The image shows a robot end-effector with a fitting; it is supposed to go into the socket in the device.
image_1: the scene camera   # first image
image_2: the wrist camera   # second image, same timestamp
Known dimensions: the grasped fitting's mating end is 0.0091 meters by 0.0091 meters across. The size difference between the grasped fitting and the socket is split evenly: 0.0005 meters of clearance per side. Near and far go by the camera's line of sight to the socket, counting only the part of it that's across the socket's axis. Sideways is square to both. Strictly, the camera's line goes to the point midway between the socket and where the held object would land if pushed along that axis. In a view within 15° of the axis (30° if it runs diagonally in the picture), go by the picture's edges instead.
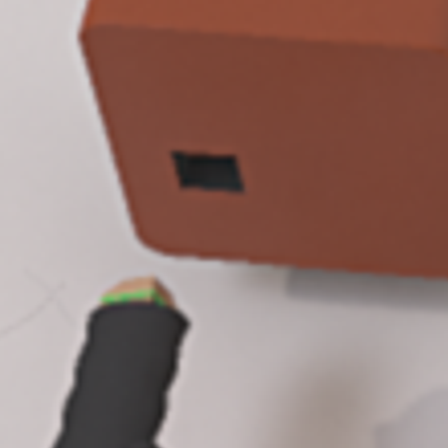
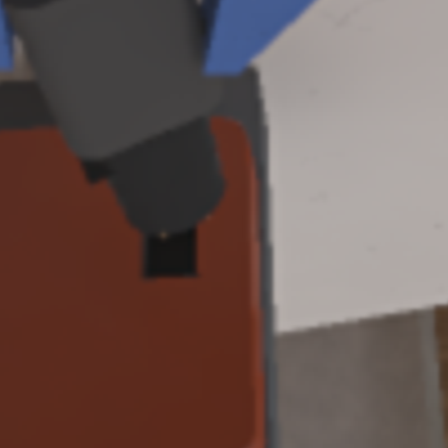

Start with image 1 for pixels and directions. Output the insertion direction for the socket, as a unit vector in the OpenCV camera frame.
[0.11, -0.80, 0.59]

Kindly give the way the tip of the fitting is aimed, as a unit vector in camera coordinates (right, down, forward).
[0.12, -0.79, 0.59]

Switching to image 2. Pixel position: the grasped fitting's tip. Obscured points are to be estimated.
[179, 209]

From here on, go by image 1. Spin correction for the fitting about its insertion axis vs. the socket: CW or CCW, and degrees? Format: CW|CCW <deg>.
CW 21.9

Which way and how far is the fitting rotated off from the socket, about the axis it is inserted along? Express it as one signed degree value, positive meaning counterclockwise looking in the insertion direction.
+21.9°

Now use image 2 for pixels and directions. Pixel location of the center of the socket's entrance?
[169, 250]

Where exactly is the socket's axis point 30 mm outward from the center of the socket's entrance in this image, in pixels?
[141, 192]

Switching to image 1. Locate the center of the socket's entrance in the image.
[208, 172]

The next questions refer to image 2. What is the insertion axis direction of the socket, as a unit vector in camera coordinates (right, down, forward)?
[0.13, 0.34, 0.93]

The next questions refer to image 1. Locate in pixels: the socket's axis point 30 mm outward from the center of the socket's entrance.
[168, 336]

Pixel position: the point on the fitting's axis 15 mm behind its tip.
[125, 370]

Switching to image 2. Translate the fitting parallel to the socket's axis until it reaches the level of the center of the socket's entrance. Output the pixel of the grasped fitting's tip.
[195, 249]

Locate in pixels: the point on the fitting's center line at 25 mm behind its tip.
[158, 151]

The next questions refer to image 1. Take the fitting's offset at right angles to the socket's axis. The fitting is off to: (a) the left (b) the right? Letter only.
a

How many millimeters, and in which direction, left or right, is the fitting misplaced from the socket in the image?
5 mm, left

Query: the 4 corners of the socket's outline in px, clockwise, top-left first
[171, 151], [235, 156], [244, 192], [181, 187]

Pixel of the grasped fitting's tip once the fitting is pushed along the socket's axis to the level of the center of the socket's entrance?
[177, 169]

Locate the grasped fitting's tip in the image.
[148, 286]

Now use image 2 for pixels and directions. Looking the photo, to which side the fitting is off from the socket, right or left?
Right

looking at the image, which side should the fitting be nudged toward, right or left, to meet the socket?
left
